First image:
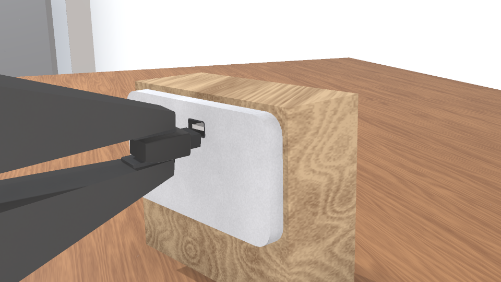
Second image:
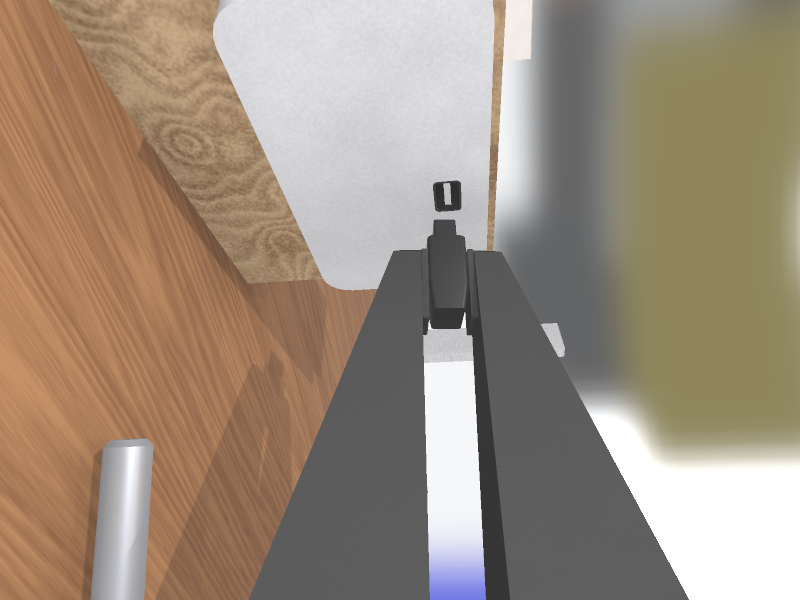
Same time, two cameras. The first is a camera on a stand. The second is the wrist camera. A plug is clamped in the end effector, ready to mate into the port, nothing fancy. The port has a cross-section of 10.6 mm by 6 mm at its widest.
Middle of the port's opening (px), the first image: (196, 128)
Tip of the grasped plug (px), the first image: (193, 137)
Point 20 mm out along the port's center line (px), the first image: (156, 136)
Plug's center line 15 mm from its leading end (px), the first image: (163, 143)
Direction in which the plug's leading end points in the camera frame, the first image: [0.74, -0.18, 0.65]
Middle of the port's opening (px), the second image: (447, 196)
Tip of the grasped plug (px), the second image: (443, 230)
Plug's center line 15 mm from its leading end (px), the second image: (445, 278)
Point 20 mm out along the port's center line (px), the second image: (451, 259)
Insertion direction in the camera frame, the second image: [0.00, -0.87, 0.50]
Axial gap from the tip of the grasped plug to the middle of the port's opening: 6.4 mm
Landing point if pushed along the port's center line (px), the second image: (442, 212)
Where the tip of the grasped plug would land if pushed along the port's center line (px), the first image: (205, 134)
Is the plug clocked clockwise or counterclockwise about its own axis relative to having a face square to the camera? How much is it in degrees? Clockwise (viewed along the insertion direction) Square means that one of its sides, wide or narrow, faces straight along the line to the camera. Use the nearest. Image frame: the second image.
6.4° clockwise
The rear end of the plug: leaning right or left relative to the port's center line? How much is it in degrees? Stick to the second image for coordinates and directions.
0.2° right
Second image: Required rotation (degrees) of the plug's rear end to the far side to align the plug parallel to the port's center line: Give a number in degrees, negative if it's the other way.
-0.3
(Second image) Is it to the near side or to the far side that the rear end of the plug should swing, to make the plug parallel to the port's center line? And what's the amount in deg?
0.3° to the near side
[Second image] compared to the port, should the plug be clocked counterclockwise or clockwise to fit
counterclockwise
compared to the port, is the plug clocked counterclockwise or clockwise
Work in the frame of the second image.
clockwise
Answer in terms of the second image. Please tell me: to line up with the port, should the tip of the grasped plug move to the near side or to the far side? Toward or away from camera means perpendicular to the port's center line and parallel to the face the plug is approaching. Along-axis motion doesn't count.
Near side
